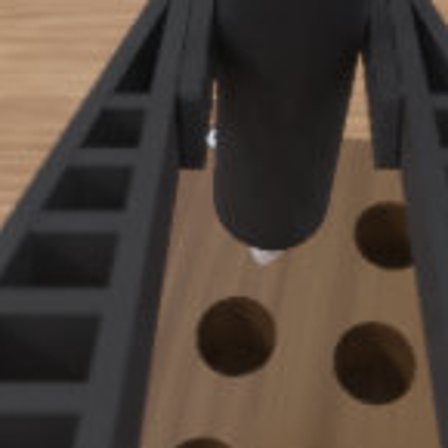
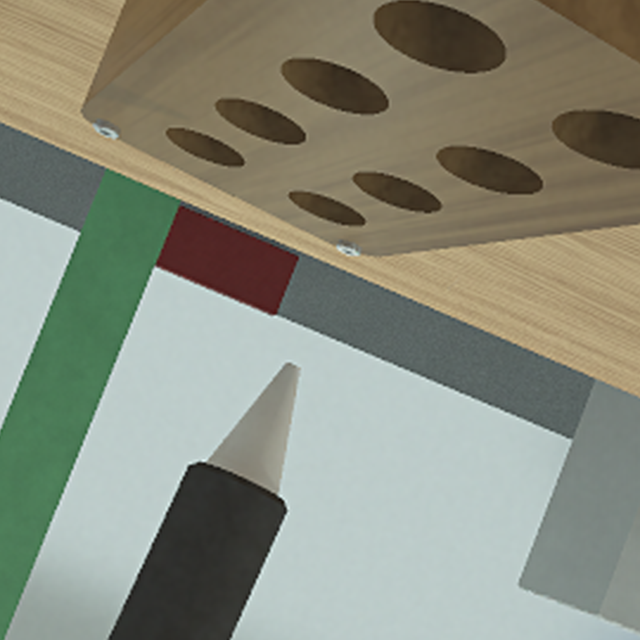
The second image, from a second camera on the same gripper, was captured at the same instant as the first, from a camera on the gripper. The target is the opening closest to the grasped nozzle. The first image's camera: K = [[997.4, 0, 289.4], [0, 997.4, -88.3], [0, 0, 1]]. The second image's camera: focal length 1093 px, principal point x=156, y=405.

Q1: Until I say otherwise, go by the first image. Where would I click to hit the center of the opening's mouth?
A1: x=236, y=335
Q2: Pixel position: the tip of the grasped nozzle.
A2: x=264, y=257
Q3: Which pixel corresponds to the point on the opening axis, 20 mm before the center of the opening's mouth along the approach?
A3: x=231, y=275
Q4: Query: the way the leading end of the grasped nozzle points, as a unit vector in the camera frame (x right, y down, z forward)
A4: [-0.07, 0.68, 0.73]
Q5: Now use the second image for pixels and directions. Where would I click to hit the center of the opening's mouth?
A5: x=396, y=192
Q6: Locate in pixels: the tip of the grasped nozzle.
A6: x=293, y=365
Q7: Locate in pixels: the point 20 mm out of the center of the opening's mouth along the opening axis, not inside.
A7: x=345, y=321
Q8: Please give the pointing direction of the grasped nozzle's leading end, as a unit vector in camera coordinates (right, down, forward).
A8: [0.42, -0.90, 0.13]
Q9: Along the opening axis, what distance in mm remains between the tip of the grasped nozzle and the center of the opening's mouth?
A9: 28.9 mm
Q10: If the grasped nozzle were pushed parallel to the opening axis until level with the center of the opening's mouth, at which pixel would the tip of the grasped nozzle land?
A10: x=368, y=175
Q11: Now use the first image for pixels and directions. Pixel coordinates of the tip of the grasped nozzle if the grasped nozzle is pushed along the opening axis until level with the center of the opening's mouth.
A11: x=267, y=346
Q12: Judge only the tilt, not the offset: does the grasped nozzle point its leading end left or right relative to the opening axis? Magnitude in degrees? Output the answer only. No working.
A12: 3 degrees left
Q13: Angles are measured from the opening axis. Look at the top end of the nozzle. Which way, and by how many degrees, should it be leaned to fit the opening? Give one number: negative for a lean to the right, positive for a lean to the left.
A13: +3°
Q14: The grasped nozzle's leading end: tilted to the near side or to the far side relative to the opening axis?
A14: far side
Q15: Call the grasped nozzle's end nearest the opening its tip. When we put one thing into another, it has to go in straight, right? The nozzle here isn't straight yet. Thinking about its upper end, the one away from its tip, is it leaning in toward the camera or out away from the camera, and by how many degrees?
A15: In toward the camera, 5 degrees.
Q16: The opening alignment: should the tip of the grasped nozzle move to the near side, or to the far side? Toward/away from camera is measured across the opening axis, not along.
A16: far side
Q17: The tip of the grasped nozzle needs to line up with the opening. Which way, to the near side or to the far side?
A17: far side
